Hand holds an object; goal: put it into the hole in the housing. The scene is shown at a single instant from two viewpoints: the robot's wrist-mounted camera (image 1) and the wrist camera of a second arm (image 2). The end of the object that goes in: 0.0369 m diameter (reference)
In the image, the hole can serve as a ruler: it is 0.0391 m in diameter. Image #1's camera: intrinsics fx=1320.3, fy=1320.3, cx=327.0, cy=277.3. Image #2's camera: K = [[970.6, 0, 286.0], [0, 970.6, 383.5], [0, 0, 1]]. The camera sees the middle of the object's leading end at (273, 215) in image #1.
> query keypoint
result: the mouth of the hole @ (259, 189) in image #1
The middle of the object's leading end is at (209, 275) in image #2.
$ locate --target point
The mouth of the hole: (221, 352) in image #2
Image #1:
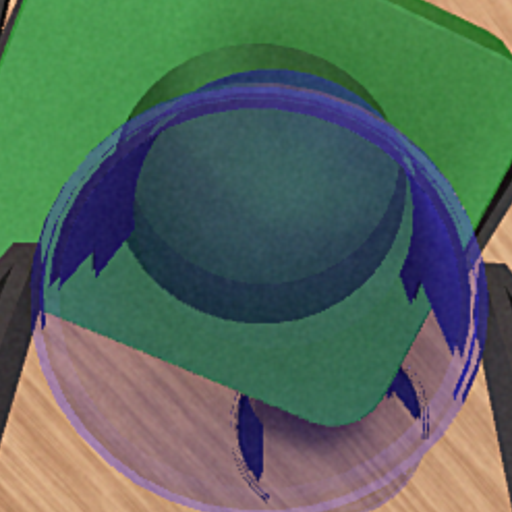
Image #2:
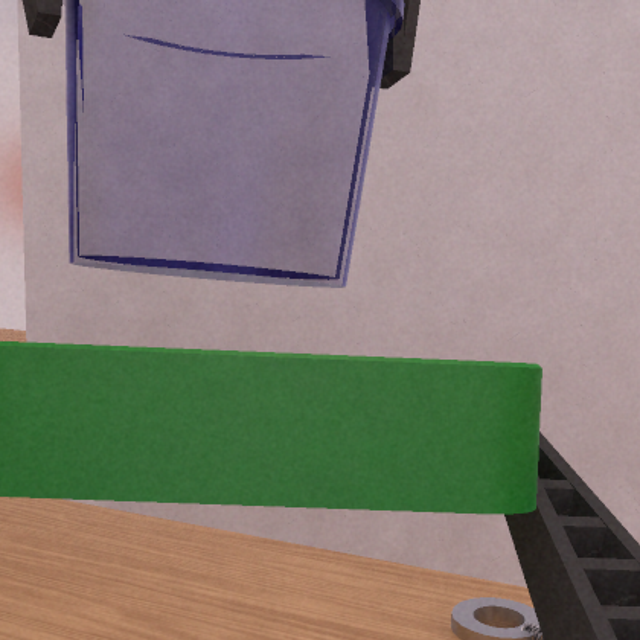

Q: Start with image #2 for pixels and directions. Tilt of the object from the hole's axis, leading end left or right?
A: Left

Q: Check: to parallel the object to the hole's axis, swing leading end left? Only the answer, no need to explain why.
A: No

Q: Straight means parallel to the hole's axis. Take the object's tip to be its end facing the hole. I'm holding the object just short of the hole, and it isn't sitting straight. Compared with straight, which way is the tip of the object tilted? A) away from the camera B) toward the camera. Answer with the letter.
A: A

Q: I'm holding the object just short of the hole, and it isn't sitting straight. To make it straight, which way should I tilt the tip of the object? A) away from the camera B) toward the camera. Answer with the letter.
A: B

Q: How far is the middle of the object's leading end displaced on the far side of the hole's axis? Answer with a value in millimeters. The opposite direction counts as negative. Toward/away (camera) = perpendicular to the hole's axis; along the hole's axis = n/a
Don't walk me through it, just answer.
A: -0.8

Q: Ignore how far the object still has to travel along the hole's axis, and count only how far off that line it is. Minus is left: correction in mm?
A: 2.1 mm
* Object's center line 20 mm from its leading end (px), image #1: (266, 263)
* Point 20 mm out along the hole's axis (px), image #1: (252, 242)
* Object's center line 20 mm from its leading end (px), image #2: (221, 124)
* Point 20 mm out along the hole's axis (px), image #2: (227, 204)
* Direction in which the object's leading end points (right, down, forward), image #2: [-0.08, 0.99, 0.07]
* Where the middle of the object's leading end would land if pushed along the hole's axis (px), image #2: (206, 352)
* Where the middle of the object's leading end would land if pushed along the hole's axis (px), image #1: (275, 190)
